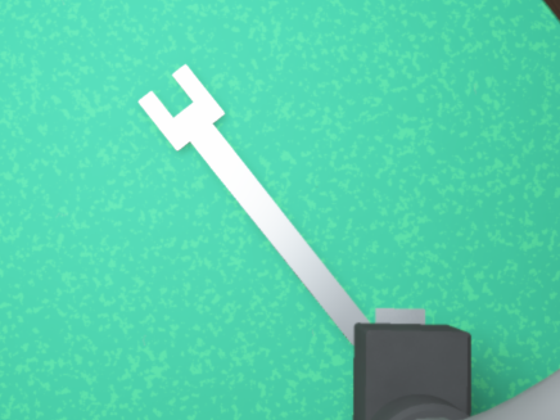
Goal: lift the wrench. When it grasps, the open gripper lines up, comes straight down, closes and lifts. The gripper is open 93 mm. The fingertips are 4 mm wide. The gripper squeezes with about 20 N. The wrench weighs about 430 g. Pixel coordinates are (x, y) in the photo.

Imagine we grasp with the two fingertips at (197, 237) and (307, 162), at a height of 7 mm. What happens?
It's held firmly, and lifts cleanly.
